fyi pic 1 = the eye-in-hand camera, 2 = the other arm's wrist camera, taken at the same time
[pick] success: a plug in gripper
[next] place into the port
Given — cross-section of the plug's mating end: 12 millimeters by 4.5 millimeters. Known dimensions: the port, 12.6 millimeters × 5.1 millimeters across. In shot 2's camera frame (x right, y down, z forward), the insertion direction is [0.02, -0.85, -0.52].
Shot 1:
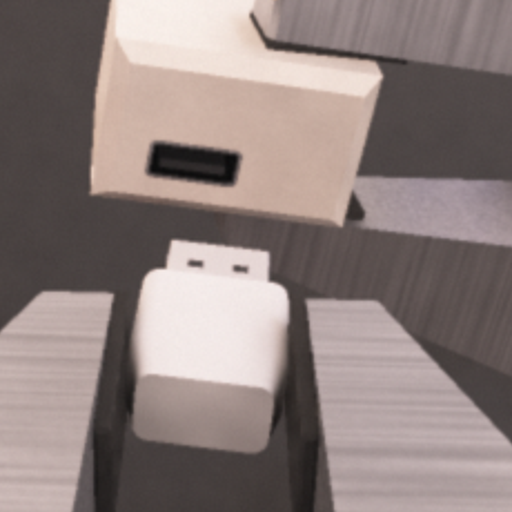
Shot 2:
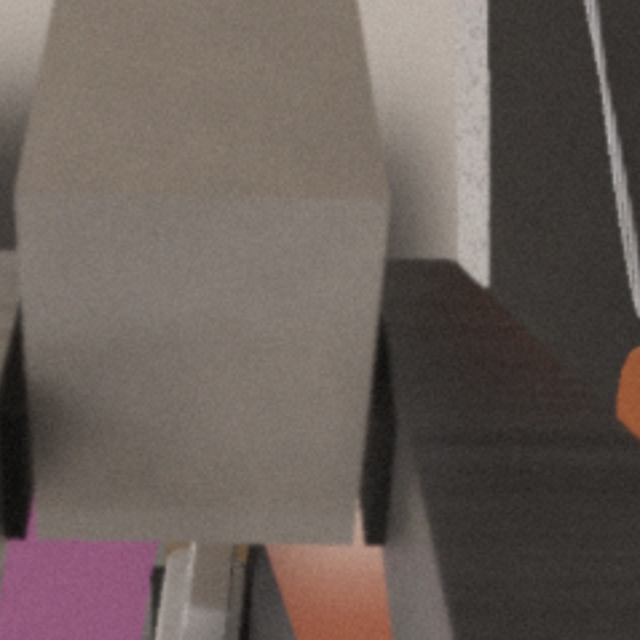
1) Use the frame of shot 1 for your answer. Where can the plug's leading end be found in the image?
(218, 261)
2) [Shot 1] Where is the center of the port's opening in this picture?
(193, 163)
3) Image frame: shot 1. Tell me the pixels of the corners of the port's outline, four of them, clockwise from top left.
(153, 142), (239, 154), (232, 184), (148, 173)
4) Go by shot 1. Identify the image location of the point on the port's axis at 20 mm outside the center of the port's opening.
(201, 236)
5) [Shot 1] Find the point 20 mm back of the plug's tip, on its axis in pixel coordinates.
(209, 346)
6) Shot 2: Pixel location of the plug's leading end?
(213, 556)
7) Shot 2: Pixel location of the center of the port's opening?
(240, 349)
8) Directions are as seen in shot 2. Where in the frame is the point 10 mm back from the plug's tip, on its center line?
(203, 604)
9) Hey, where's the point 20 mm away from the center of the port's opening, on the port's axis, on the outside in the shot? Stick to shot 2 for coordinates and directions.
(235, 490)
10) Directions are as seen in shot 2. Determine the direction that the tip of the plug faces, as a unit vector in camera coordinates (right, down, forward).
[0.10, -0.77, -0.63]
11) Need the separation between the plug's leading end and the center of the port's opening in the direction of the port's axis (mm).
29 mm
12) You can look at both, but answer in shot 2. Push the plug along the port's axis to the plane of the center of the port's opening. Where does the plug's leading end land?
(219, 358)
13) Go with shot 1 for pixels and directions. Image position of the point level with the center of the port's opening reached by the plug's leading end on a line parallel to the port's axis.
(204, 152)
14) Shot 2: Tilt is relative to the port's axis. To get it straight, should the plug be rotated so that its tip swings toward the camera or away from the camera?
Away from the camera
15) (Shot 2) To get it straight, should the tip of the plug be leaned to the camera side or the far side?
Lean it 8° to the far side.
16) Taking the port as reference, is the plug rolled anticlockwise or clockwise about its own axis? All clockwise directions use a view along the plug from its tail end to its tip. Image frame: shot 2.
Anticlockwise
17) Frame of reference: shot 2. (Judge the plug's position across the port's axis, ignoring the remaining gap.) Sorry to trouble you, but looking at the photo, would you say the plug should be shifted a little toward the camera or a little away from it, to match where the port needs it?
away
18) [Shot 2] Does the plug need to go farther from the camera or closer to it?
Farther from the camera, by 1 mm.
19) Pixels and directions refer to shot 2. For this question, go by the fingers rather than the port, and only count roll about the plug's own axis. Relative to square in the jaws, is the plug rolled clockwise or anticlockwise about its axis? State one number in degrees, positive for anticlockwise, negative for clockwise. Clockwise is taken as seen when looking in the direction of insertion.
-5
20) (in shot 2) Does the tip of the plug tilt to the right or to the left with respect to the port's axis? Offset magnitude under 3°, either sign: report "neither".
Right
